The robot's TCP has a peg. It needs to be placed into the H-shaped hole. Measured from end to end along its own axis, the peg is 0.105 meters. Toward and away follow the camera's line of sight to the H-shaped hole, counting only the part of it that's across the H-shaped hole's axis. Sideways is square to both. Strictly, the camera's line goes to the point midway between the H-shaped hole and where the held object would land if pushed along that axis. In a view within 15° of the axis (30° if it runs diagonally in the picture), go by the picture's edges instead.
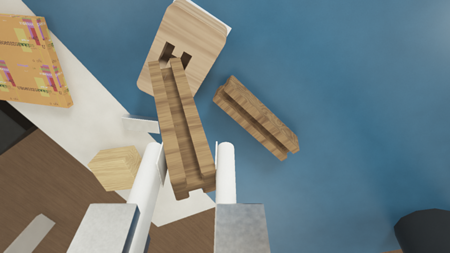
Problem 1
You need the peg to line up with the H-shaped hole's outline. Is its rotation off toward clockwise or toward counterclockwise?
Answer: It's off toward counterclockwise.
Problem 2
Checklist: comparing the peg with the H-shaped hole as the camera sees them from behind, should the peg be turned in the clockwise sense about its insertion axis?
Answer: Yes
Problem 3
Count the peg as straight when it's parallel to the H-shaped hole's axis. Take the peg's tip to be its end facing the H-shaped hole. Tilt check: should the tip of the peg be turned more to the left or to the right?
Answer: right
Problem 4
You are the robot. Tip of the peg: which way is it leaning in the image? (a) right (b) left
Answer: b
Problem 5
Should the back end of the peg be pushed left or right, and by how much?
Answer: Left, 25°
